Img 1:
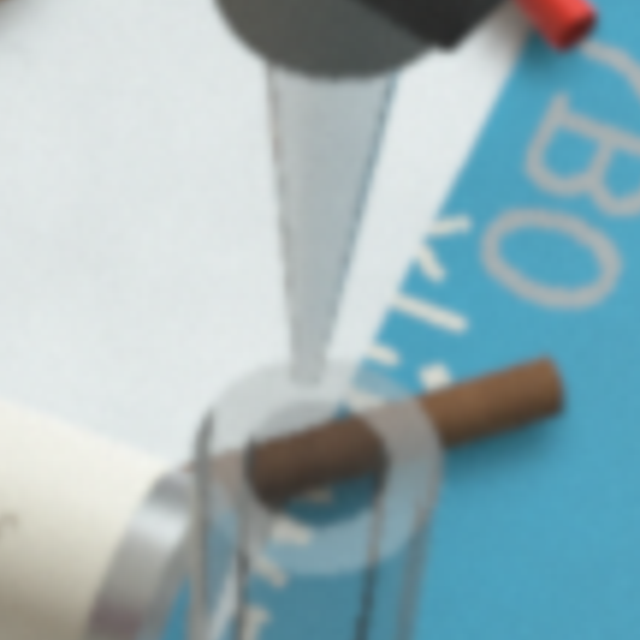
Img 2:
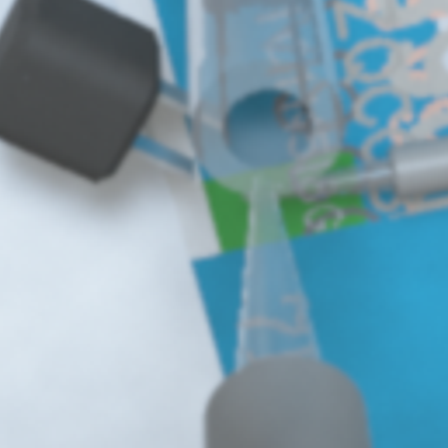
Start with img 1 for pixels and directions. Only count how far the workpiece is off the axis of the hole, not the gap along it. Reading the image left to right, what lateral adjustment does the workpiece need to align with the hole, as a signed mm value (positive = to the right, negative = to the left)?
+0.9 mm

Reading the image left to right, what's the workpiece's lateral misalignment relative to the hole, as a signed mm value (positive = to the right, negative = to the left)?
-0.9 mm
